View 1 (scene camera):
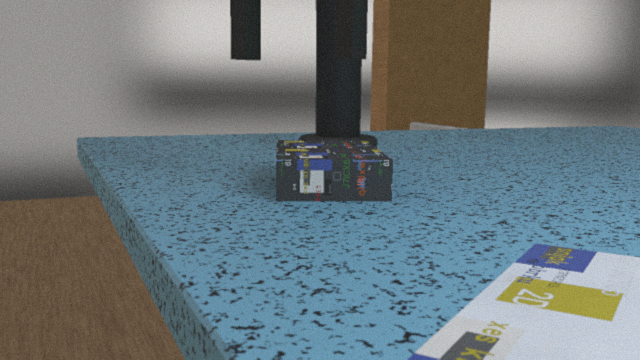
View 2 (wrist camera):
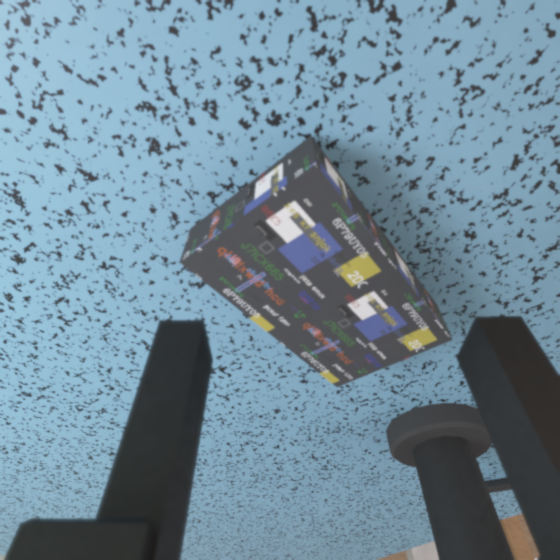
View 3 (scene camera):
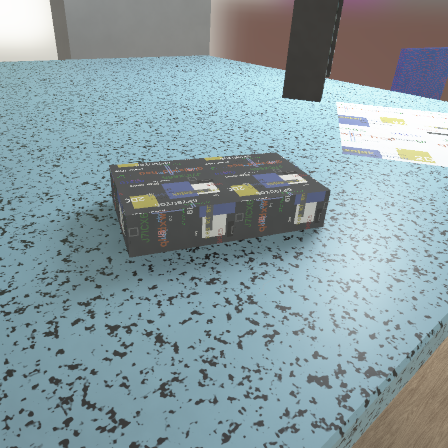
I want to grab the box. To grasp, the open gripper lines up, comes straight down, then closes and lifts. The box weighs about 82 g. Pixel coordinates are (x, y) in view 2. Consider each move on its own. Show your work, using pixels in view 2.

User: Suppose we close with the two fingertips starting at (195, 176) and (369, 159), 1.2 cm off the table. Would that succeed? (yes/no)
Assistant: Way in: clear.
The fingers overlap it by 1.7 cm from their tips.
They meet a corner or a slope.
That's too steep for friction to hold.
Answer: no

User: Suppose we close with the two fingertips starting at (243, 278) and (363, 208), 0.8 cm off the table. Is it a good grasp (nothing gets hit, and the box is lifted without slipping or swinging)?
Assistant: Way in: a finger hits the box at (251, 314).
Answer: No
